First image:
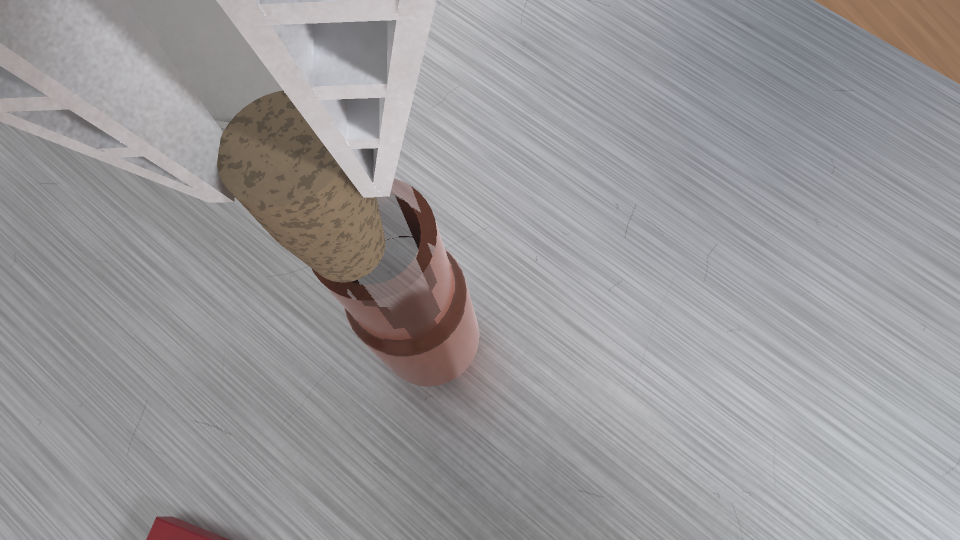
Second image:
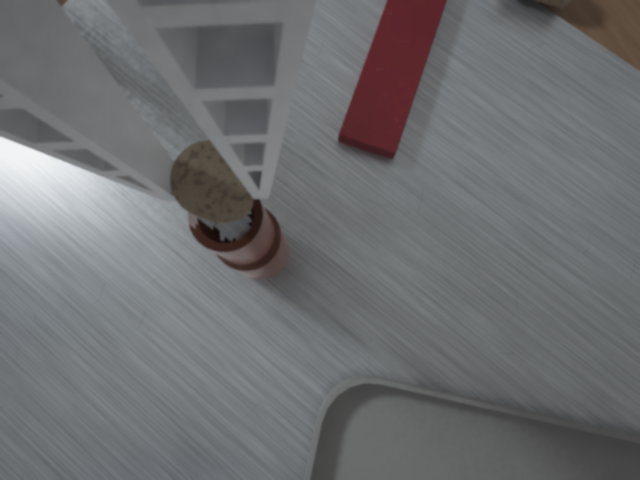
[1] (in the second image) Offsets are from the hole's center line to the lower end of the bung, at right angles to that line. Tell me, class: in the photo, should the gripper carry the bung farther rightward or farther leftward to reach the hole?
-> It should carry it farther leftward.
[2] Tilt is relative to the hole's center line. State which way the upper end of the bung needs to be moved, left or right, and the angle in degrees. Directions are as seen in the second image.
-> Left, 3 degrees
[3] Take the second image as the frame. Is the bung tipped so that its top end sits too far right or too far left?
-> right
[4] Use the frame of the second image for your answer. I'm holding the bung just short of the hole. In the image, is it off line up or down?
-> up
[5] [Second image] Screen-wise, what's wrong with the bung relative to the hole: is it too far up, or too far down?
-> It's too far up on the screen.
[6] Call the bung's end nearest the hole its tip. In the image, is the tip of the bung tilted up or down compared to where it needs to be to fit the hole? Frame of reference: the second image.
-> up
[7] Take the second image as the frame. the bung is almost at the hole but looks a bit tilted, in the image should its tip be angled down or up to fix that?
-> its tip should be angled down.
